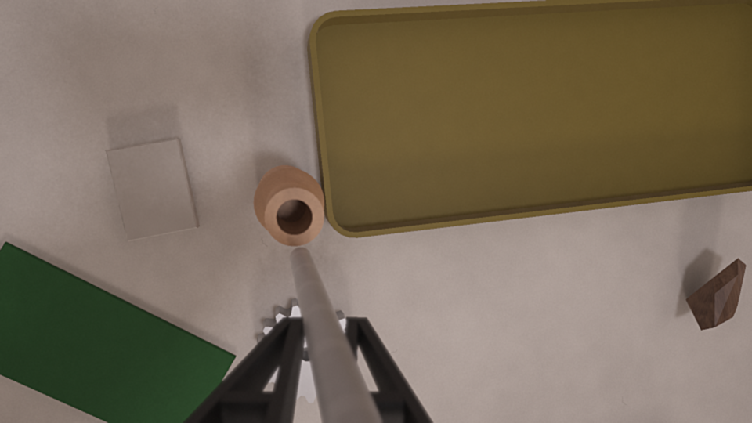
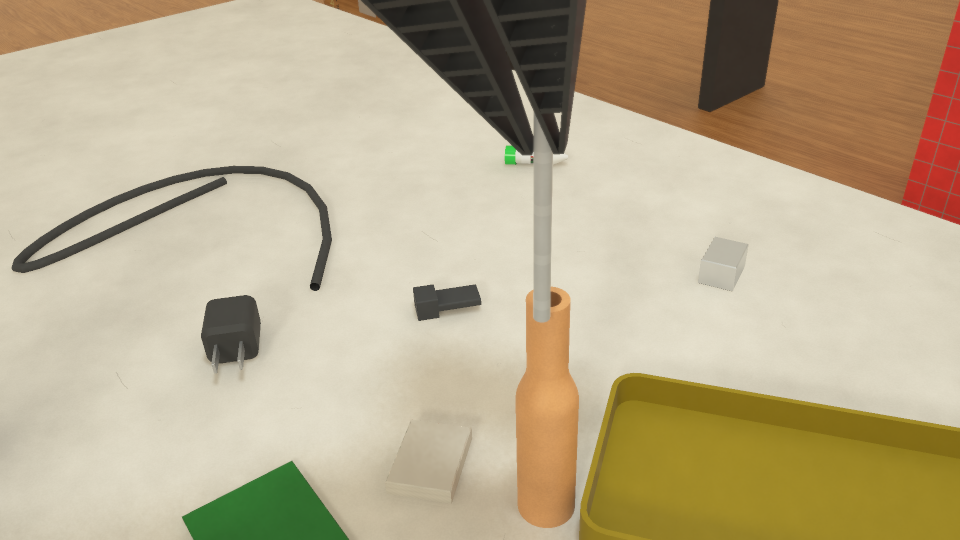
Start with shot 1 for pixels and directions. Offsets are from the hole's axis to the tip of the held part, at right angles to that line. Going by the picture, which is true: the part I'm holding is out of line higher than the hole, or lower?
lower
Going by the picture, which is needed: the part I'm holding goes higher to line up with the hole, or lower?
higher
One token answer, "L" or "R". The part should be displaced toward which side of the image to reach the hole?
L
